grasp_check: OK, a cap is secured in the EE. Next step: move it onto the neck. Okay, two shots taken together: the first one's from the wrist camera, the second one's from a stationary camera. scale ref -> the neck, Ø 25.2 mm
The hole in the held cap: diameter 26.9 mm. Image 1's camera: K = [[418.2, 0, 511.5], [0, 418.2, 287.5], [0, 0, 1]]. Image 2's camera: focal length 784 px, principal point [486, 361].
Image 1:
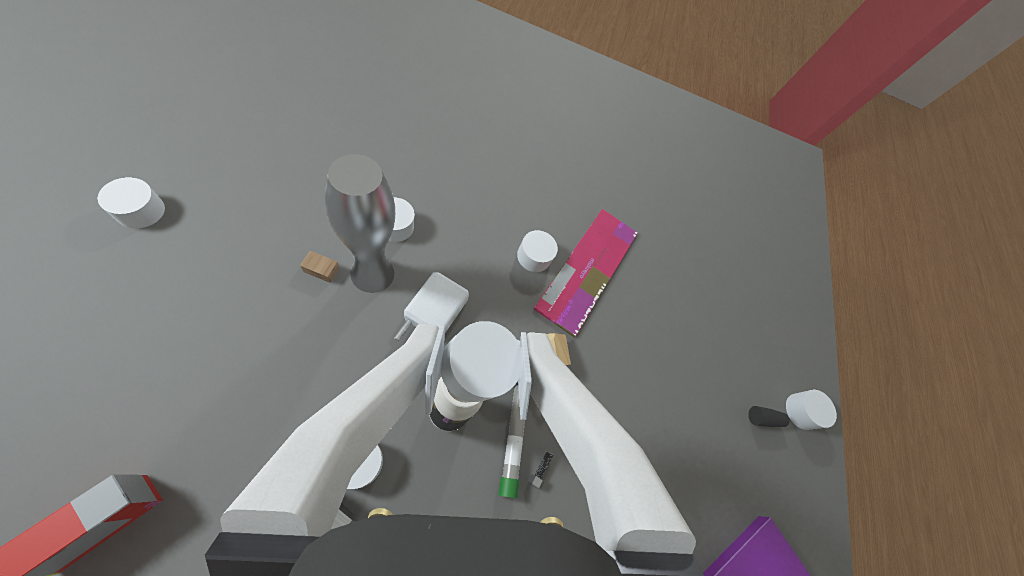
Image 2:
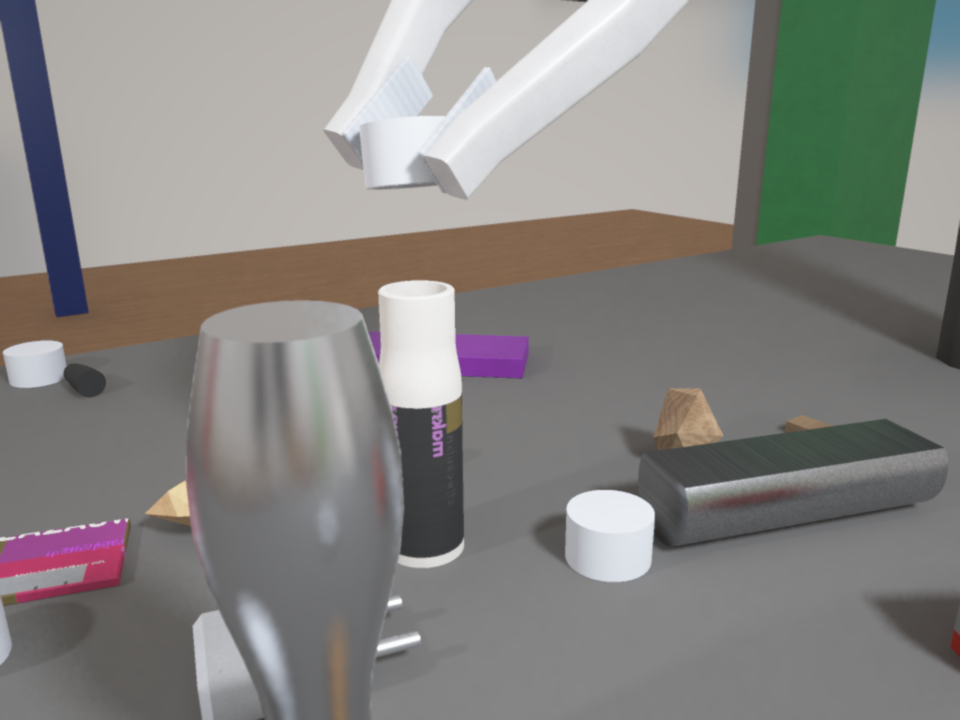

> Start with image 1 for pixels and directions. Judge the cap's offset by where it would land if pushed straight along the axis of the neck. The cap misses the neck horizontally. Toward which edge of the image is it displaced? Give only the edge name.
left
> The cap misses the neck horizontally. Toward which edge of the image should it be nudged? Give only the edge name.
right
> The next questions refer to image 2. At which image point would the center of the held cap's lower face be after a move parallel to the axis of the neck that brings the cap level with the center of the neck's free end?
[417, 289]
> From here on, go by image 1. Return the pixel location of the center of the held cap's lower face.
[474, 366]
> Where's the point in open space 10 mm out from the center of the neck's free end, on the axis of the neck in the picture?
[468, 378]
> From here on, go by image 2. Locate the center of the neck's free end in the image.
[416, 288]
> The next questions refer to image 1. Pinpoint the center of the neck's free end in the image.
[466, 382]
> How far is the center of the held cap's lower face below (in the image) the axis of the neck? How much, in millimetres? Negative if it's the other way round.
-0.1
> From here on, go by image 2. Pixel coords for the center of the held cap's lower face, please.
[414, 185]
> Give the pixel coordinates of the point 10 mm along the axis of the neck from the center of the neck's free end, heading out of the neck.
[415, 259]
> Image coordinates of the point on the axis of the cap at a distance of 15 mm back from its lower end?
[409, 137]
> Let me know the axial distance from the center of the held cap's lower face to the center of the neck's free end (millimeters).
33.7 mm
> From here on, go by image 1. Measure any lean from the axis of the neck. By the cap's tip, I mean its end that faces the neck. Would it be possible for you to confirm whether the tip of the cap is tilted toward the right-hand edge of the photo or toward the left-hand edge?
It is tilted toward the left-hand edge.
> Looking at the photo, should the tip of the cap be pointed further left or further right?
It should be pointed further right.
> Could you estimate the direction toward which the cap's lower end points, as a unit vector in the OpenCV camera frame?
[-0.36, 0.33, 0.87]
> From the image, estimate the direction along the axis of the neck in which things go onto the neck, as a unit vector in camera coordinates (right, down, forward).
[-0.22, 0.41, 0.89]
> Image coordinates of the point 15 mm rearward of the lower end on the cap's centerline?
[484, 360]
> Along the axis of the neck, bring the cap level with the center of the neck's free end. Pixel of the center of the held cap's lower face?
[465, 382]
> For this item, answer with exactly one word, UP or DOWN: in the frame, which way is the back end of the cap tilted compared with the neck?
DOWN
